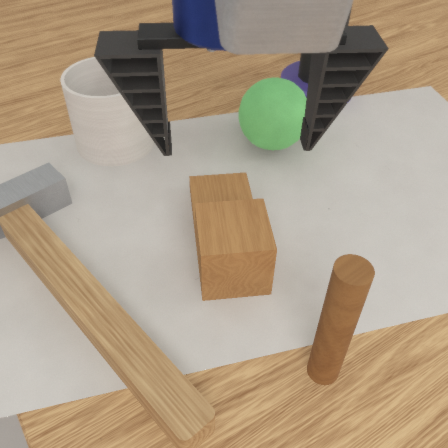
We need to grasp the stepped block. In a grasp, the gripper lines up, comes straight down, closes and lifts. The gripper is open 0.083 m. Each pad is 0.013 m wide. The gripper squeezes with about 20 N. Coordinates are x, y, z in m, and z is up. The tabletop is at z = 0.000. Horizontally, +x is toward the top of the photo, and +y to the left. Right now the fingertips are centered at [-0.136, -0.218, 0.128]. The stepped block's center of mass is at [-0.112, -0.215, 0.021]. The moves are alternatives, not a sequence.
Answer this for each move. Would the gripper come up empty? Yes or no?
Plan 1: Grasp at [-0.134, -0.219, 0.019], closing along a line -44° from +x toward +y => No
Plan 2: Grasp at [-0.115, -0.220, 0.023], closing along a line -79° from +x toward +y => No
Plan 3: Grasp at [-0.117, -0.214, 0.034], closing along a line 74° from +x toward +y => No
